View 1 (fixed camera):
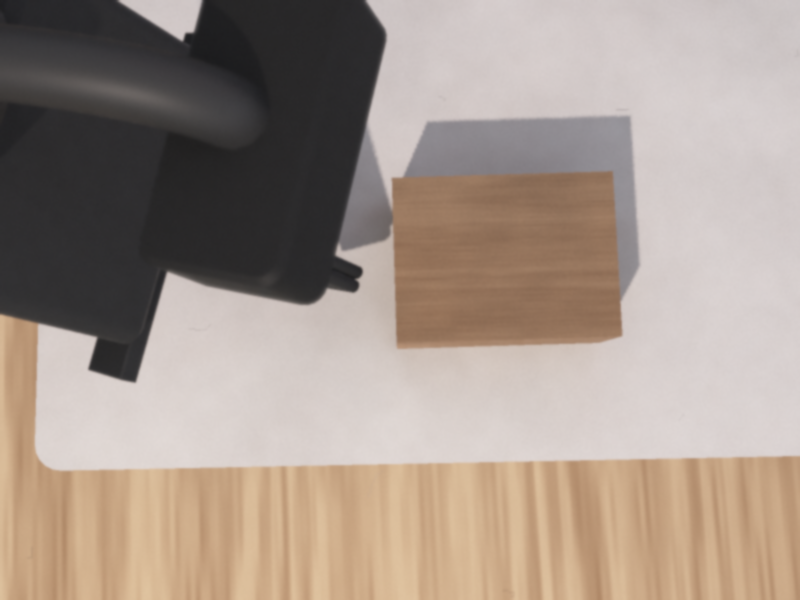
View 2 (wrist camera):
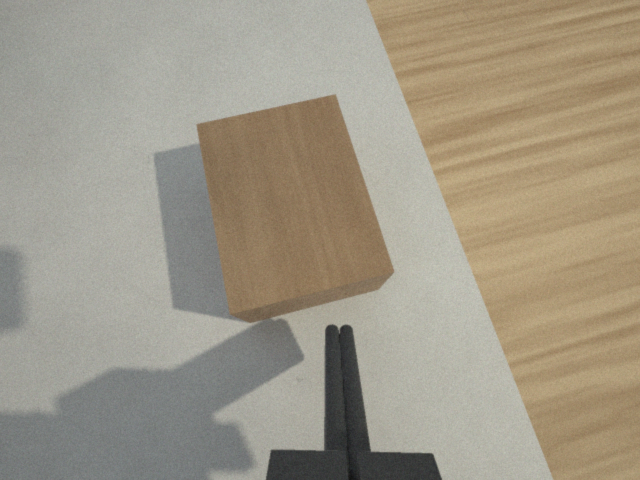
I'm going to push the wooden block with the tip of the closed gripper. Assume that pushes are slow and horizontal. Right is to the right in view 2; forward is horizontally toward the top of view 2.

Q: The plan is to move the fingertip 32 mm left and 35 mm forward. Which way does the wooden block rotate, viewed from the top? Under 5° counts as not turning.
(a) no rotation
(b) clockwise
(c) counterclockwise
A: b
